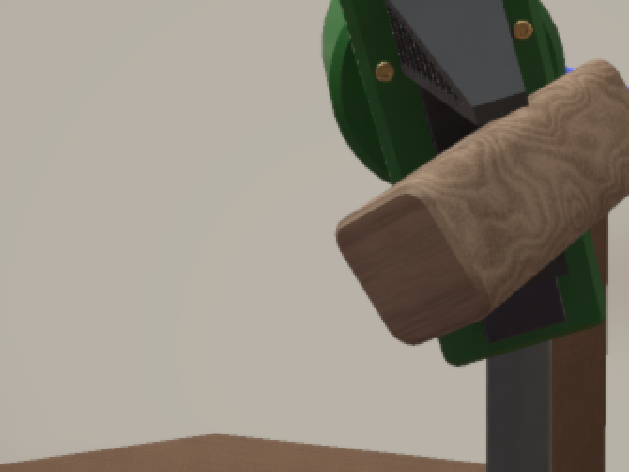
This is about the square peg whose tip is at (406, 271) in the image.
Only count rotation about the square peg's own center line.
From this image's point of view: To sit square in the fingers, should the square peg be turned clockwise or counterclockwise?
clockwise
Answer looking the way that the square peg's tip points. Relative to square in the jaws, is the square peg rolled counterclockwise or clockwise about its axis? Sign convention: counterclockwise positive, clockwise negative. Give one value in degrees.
-20
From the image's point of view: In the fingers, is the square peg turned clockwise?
no
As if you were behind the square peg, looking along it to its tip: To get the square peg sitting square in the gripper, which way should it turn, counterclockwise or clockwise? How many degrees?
20° counterclockwise
